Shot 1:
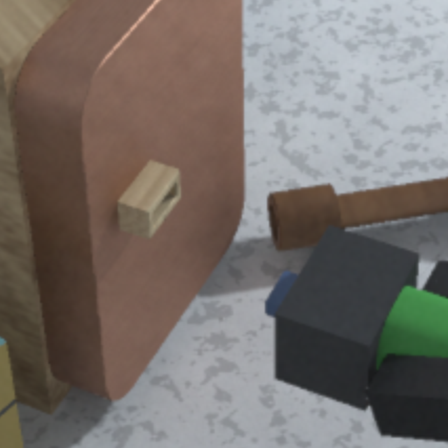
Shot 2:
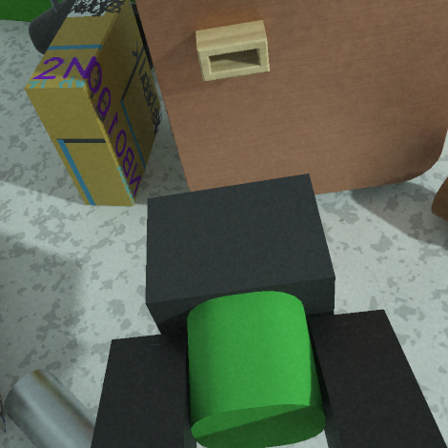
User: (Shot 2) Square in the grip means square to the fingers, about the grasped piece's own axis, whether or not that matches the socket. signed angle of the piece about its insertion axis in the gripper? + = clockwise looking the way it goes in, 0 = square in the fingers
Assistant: -3°
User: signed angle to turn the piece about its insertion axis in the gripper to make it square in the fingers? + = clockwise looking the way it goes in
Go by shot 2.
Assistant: +3°
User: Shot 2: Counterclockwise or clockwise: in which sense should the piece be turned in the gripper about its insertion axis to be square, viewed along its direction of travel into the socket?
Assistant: Clockwise
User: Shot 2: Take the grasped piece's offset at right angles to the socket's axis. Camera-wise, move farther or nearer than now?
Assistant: Nearer
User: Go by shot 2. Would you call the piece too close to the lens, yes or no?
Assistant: No
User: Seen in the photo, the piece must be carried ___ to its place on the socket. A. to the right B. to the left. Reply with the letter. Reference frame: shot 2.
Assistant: A
